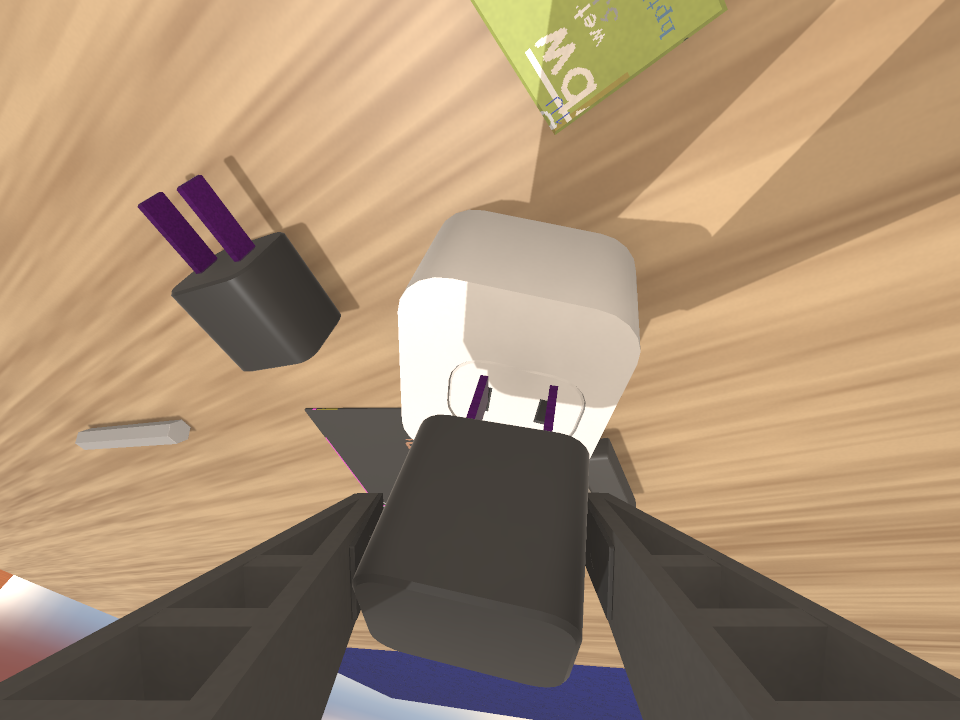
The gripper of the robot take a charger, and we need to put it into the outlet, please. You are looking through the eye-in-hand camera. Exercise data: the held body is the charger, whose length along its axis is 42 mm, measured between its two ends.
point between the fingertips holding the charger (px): (481, 521)
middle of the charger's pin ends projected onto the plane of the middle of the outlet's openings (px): (521, 375)
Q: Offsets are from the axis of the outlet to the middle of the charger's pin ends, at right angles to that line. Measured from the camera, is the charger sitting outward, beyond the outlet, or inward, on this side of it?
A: Inward
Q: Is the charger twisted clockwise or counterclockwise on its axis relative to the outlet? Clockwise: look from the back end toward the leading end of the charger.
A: counterclockwise
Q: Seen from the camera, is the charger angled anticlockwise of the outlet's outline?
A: Yes
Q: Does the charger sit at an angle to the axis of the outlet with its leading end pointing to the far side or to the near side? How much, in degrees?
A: far side, 5°
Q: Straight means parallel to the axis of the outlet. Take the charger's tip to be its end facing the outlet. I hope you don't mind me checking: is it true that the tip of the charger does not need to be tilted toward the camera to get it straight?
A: No
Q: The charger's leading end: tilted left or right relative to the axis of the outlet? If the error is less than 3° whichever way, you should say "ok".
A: ok
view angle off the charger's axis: 43°
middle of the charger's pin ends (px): (518, 391)
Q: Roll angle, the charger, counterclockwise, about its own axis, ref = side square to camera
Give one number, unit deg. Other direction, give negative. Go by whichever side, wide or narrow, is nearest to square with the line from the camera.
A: 6
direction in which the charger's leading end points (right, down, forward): [0.22, -0.61, 0.76]
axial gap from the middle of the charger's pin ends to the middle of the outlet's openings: 4 mm
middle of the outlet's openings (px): (513, 405)
